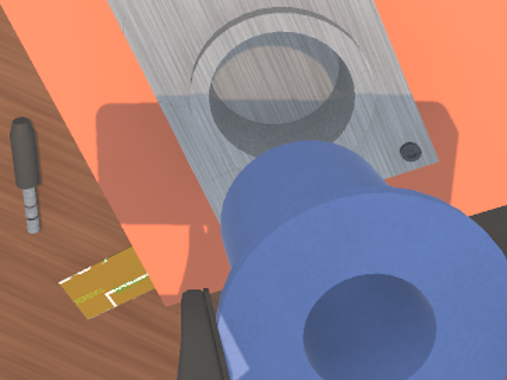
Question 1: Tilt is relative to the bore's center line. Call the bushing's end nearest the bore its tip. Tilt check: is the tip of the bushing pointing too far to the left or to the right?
left
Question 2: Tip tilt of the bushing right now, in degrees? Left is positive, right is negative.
+10°
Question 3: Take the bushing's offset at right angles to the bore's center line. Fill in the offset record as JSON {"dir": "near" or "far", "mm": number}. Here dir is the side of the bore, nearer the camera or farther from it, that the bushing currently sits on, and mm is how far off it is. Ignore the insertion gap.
{"dir": "far", "mm": 8.5}
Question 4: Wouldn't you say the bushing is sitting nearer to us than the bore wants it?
No
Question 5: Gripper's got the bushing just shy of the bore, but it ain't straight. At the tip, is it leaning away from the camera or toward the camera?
Away
